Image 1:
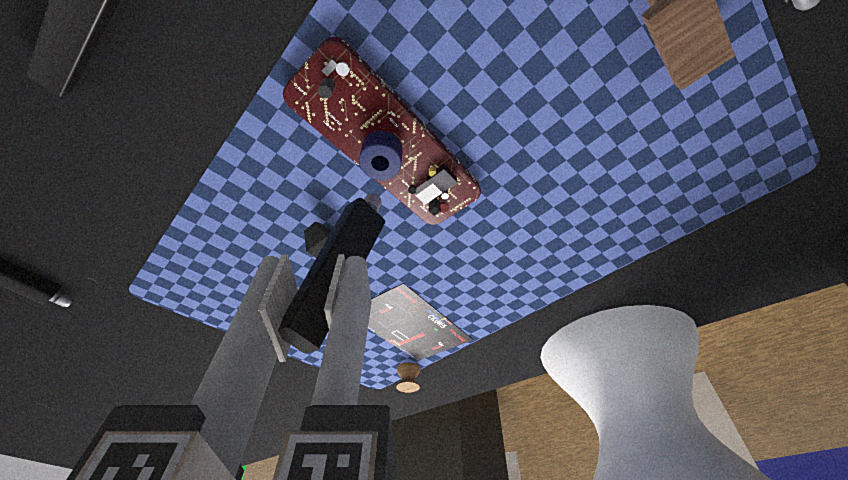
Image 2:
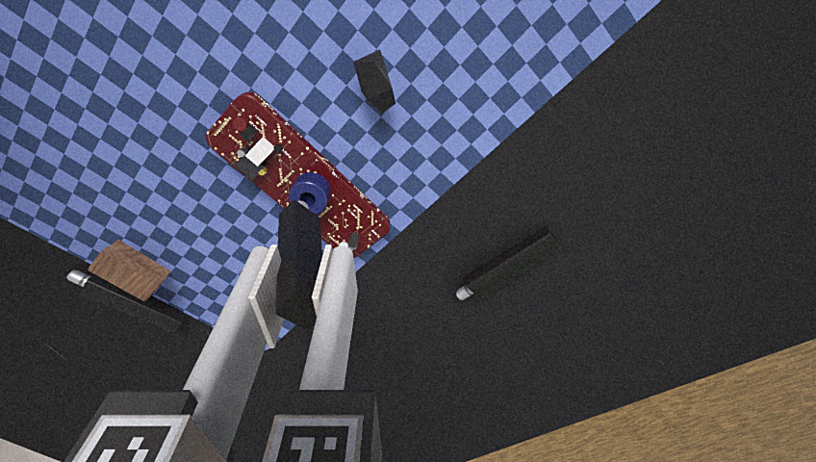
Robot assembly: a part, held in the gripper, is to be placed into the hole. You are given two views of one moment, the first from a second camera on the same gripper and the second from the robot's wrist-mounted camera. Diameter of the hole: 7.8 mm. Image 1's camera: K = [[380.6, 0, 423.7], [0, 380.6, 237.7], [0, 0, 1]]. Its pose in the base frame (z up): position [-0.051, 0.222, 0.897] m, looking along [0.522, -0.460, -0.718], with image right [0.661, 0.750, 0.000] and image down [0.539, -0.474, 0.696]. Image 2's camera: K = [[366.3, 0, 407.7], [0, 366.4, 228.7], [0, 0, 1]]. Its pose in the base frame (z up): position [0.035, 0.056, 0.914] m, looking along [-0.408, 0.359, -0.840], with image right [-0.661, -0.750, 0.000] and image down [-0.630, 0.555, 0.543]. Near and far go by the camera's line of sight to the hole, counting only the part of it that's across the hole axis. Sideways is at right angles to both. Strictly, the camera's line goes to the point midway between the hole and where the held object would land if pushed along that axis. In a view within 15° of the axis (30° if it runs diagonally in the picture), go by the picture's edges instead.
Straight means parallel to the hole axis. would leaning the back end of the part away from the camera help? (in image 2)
yes

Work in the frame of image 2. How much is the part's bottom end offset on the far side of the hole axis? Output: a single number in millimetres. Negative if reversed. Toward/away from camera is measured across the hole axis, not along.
-5.5

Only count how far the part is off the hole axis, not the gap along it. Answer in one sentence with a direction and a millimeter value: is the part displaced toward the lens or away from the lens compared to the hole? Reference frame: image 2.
It is displaced 5.5 mm toward the lens.

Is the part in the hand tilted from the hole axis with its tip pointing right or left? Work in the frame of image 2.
left

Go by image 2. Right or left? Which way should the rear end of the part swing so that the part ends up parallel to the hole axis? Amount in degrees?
left, 12°
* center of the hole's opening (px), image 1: (380, 163)
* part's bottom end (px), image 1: (374, 198)
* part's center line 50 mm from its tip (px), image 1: (321, 295)
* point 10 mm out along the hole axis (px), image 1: (378, 177)
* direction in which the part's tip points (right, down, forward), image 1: [0.25, -0.69, 0.68]
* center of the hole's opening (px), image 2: (307, 199)
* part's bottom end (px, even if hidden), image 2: (299, 206)
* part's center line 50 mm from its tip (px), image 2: (300, 277)
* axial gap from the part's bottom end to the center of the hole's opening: 16.7 mm
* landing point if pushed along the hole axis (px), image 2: (308, 189)
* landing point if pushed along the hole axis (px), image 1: (378, 174)
